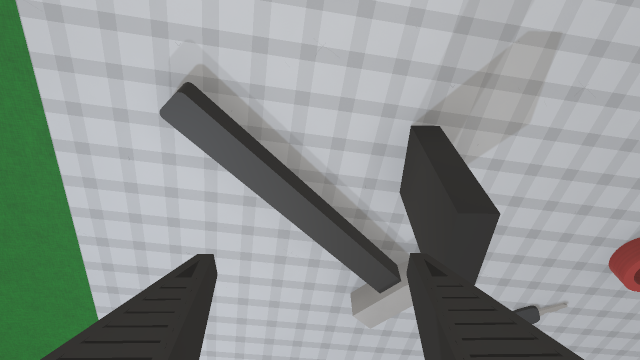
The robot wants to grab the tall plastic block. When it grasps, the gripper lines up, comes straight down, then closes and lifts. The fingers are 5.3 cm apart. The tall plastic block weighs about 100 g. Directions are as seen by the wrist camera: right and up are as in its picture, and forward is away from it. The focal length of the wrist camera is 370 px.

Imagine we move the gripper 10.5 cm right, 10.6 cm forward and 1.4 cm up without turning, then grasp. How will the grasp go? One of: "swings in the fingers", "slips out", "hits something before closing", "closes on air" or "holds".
hits something before closing

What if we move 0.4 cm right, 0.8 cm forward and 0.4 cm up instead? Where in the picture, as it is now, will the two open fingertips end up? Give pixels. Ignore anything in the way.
(236, 244) and (413, 243)

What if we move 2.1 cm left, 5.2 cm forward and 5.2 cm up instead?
(199, 110) and (327, 111)

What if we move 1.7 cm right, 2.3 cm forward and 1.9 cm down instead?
(285, 306) and (441, 305)
